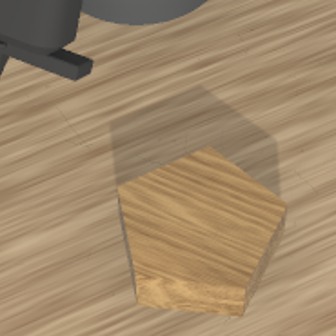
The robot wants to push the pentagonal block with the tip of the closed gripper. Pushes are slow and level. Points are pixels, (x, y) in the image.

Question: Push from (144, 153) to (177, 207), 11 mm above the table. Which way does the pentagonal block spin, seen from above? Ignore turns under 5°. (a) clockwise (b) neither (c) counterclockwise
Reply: b
